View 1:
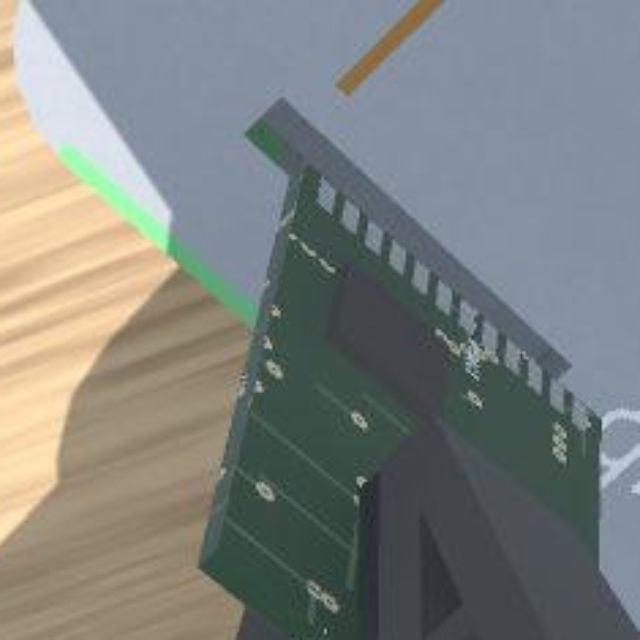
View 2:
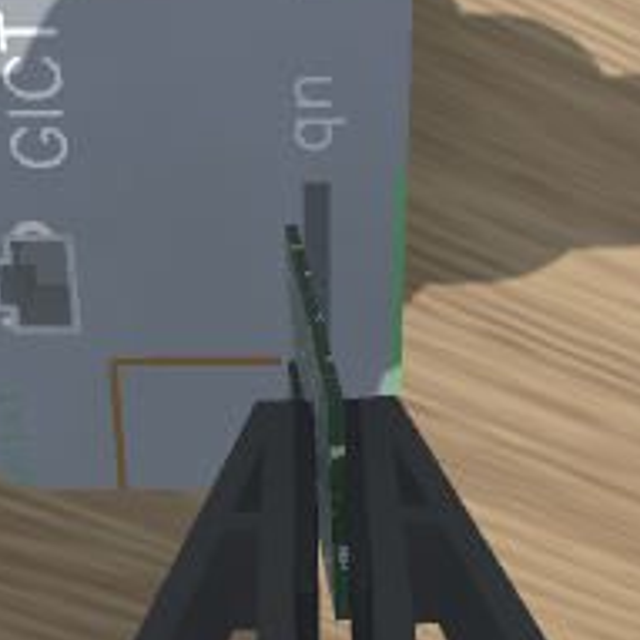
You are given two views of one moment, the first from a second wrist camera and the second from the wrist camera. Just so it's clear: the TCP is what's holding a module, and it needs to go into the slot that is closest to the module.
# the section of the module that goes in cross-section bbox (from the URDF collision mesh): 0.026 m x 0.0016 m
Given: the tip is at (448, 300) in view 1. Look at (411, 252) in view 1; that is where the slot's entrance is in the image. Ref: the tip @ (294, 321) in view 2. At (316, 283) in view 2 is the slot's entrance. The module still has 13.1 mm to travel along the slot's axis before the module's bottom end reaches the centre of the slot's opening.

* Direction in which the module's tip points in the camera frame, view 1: [0.07, -0.55, 0.83]
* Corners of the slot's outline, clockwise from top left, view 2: (302, 182), (330, 182), (330, 377), (303, 377)
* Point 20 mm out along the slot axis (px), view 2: (318, 344)
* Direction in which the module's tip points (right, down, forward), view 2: [-0.11, -0.51, 0.85]
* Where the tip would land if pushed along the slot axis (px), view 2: (295, 282)
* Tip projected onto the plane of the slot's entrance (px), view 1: (443, 225)
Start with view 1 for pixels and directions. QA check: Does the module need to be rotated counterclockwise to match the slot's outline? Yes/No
No
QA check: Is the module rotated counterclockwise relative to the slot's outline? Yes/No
Yes
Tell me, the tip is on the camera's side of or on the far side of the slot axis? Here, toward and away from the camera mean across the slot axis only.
Camera's side
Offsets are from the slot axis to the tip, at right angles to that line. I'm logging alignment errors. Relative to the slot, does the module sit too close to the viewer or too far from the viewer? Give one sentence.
It sits too close to the viewer.
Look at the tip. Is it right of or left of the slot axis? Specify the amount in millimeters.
2.3 mm right
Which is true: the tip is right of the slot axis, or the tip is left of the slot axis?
Right
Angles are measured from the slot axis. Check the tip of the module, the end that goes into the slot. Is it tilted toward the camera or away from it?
Toward the camera
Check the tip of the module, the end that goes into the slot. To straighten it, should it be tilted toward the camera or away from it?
Away from it
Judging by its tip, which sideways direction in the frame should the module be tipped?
Left
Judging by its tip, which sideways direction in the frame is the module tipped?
Right
